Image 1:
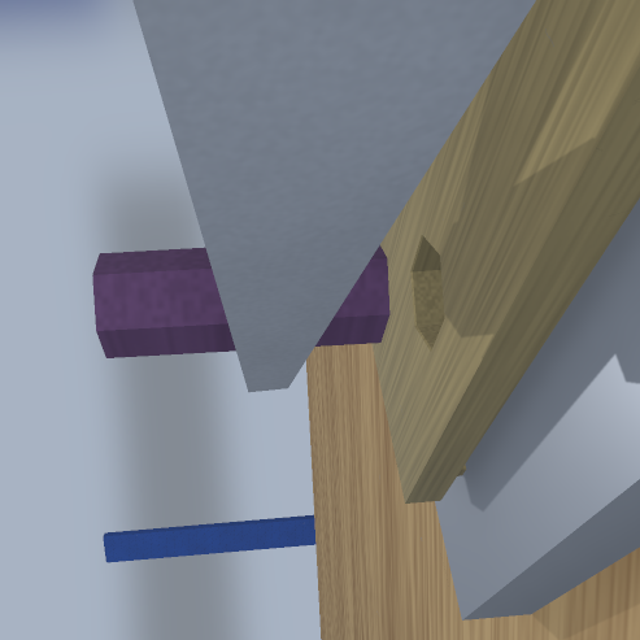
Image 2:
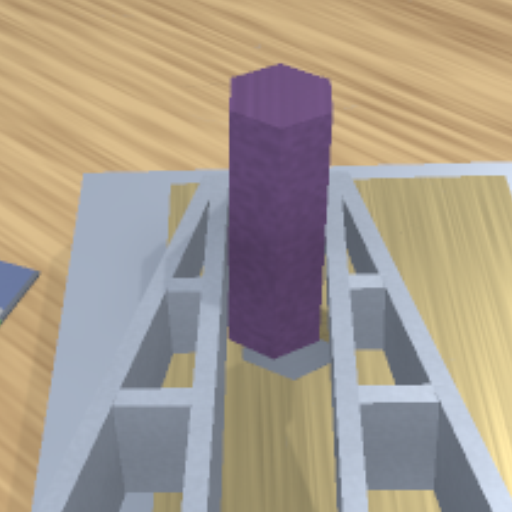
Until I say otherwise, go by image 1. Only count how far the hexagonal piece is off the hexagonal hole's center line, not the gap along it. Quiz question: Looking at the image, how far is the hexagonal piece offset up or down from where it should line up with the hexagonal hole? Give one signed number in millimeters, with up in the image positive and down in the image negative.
+0.9 mm
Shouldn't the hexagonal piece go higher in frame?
No
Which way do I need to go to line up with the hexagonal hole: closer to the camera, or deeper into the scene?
Deeper into the scene.
